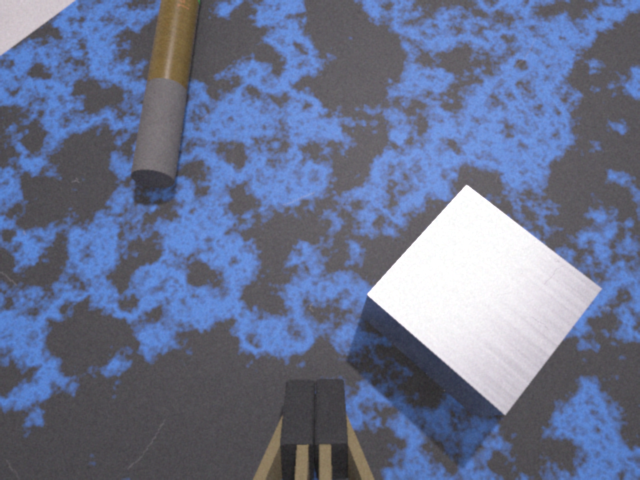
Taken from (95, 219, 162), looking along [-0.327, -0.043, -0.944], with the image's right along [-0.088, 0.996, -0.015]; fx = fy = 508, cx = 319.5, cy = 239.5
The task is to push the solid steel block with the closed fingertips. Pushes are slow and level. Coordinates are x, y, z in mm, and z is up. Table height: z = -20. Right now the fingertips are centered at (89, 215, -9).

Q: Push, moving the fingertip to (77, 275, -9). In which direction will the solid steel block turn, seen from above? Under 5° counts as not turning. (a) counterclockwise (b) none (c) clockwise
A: a

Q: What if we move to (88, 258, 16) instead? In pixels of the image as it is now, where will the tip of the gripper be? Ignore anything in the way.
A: (471, 402)
